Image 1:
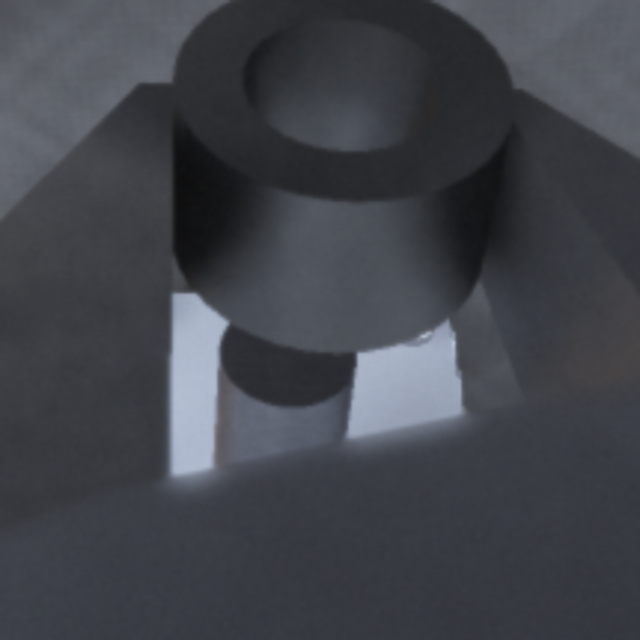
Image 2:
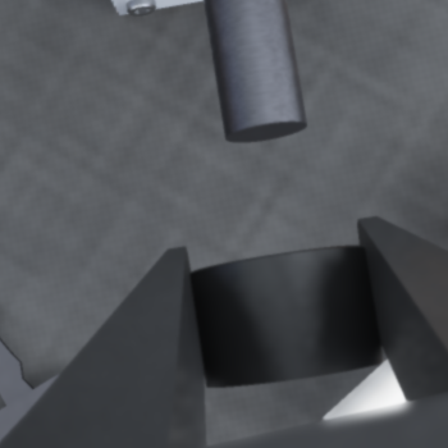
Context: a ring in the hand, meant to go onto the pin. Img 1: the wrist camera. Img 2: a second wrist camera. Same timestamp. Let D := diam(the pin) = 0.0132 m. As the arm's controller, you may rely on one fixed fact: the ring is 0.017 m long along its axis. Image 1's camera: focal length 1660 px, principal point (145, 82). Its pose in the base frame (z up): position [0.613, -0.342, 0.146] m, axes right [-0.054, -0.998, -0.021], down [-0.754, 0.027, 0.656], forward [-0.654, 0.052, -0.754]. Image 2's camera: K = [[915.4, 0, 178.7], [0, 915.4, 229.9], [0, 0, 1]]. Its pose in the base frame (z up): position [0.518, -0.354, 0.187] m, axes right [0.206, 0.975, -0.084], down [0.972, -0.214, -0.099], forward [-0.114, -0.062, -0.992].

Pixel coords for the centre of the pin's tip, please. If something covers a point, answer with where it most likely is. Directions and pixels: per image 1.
(288, 352)
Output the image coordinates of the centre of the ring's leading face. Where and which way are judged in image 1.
(325, 234)
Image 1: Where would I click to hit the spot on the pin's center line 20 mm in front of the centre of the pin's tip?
(302, 205)
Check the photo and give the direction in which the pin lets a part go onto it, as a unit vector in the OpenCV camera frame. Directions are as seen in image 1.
[-0.01, 0.75, 0.66]
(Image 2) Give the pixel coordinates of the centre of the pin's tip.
(266, 132)
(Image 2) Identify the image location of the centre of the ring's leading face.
(276, 259)
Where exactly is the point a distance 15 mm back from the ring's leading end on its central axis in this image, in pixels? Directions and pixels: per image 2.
(291, 358)
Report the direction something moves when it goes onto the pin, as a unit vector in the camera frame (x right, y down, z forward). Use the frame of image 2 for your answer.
[-0.15, -0.98, 0.11]
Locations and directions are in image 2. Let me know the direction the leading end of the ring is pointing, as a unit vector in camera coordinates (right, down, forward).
[-0.15, -0.98, 0.11]
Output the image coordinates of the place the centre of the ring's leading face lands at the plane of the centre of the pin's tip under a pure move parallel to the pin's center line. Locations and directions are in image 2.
(254, 129)
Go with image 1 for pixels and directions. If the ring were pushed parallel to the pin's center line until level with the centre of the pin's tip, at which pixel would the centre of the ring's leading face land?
(309, 385)
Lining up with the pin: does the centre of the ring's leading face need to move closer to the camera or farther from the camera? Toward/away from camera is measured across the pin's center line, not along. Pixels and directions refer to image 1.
farther
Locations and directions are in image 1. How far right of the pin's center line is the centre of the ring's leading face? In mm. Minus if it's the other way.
2.3
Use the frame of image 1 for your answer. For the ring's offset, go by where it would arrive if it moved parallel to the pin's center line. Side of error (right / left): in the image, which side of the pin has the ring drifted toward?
Right
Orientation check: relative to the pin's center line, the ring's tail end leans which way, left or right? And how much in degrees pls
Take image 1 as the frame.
0 degrees
